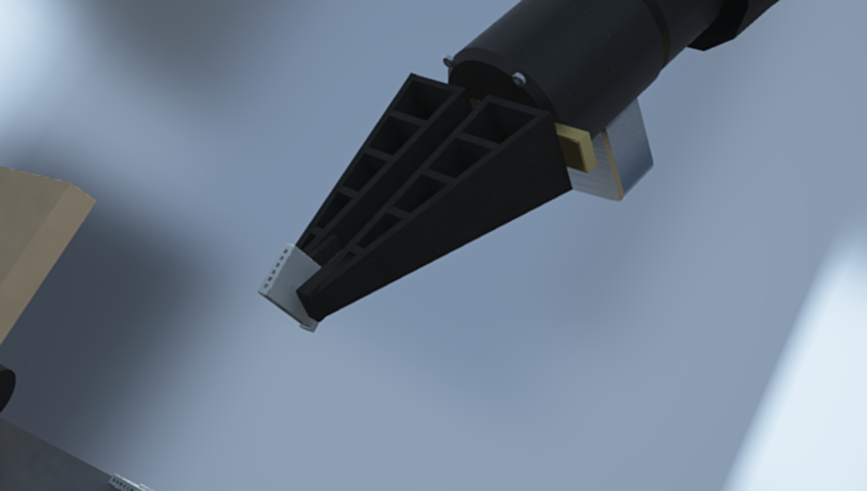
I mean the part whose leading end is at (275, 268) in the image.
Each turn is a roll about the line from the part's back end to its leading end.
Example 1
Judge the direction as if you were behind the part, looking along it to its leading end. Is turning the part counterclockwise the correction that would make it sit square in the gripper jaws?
Yes
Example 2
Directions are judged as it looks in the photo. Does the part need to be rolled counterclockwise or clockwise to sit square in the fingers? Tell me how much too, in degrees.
Clockwise, 7°
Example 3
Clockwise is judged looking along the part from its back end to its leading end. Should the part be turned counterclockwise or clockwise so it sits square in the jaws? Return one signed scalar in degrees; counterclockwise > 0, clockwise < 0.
7
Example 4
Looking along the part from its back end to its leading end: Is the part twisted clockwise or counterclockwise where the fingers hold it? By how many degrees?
Clockwise, 7°
